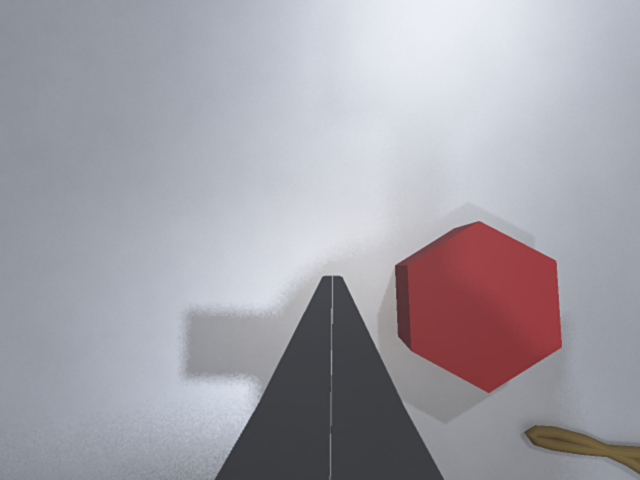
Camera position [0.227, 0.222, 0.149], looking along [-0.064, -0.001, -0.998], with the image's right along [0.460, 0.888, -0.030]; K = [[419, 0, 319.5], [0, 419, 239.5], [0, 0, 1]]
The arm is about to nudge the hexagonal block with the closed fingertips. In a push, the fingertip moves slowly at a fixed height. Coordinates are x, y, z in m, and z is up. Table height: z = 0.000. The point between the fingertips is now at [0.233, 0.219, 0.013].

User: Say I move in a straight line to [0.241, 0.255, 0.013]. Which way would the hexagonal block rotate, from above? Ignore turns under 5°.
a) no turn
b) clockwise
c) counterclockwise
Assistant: b
